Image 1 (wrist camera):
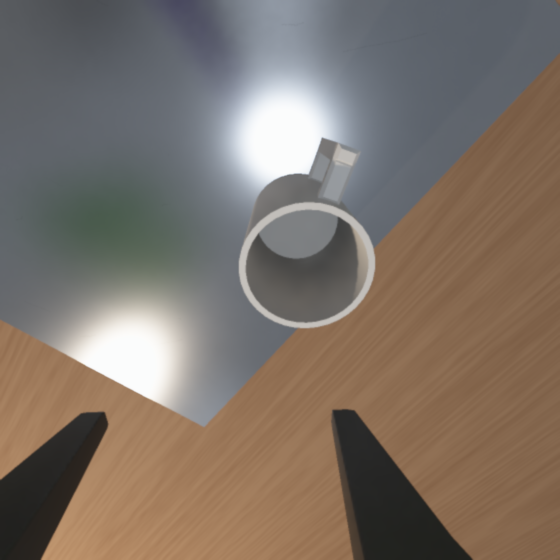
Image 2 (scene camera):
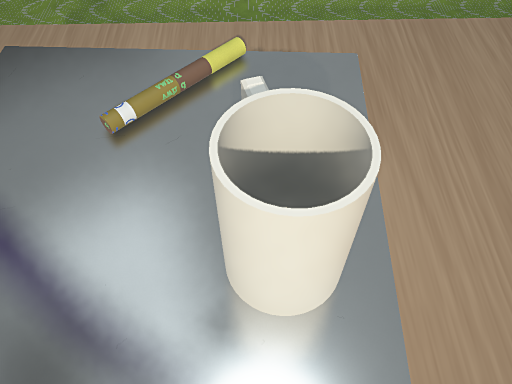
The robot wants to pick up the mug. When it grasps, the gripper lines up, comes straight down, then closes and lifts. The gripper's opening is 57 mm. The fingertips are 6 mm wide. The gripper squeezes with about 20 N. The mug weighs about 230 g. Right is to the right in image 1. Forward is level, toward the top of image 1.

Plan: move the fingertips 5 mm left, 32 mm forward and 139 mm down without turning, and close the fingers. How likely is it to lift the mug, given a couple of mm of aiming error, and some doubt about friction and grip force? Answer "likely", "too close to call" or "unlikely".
unlikely

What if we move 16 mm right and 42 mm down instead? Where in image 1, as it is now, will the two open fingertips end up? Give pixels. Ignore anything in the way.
(204, 327) and (360, 325)

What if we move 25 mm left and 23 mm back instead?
(36, 478) and (239, 475)

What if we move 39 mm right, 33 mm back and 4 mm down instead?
(264, 488) and (450, 486)

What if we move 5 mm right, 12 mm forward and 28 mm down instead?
(155, 319) and (336, 318)
